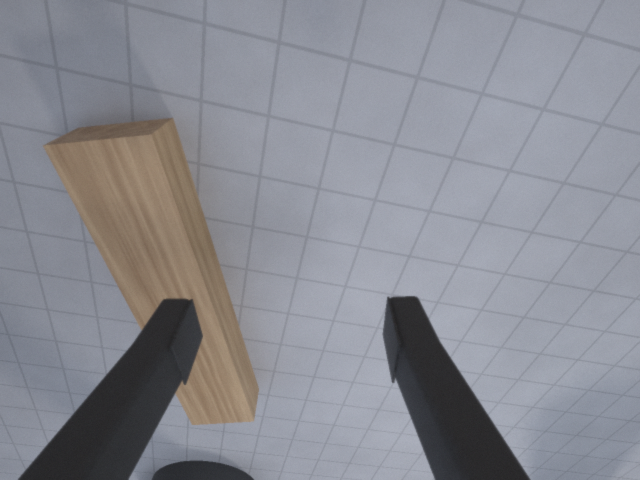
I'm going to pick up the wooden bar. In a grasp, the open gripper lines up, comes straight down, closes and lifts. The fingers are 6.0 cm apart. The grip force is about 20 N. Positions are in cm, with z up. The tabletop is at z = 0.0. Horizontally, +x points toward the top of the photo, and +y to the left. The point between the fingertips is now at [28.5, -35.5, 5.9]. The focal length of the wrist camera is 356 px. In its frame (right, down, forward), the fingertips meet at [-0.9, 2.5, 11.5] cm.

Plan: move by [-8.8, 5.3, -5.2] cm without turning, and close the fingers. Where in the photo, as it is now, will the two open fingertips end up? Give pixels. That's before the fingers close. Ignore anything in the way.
[160, 362] and [264, 361]

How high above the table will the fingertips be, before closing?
0.7 cm

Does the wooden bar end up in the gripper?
Yes.

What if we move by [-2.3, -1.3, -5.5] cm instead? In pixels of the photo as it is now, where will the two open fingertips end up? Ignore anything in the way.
[266, 269] and [389, 267]

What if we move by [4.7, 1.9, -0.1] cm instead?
[91, 181] and [328, 178]

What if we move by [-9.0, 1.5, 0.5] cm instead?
[199, 470] and [333, 469]

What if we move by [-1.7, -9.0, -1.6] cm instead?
[451, 319] and [607, 318]

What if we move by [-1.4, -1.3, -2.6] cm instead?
[254, 295] and [402, 293]

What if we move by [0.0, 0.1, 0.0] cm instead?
[196, 318] and [383, 316]
